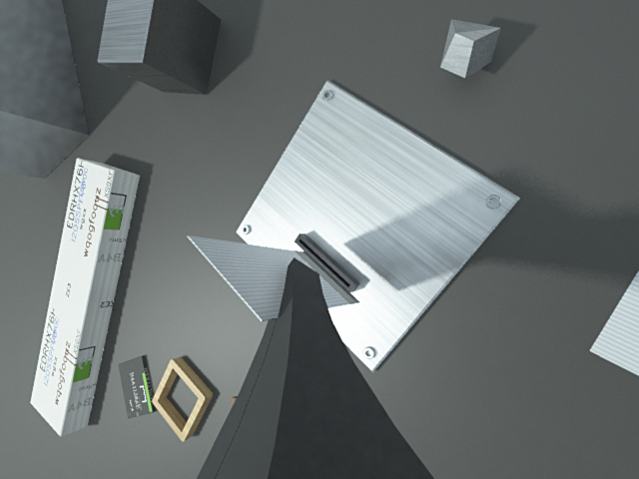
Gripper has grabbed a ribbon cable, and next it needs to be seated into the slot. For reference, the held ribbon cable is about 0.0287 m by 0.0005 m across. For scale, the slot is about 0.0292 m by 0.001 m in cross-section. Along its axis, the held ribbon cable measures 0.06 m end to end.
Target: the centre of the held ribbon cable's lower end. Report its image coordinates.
[332, 276]
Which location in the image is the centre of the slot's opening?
[322, 262]
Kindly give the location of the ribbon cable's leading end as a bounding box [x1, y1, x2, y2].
[307, 253, 359, 301]
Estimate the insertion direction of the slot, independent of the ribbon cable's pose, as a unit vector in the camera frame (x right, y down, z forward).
[0.48, 0.04, 0.88]
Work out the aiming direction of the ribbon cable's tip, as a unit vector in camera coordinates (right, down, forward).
[0.43, 0.10, 0.90]
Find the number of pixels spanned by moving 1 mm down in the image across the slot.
2.5
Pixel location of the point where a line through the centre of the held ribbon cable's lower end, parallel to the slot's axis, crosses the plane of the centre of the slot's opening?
[340, 275]
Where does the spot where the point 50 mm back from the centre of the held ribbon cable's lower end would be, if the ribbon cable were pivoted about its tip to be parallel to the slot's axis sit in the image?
[240, 288]
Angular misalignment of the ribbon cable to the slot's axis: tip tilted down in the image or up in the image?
Down
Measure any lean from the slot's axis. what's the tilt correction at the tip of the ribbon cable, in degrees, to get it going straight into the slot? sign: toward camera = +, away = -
+3°
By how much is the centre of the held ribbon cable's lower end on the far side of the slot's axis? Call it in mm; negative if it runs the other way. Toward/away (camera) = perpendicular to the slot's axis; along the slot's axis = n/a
-7.1
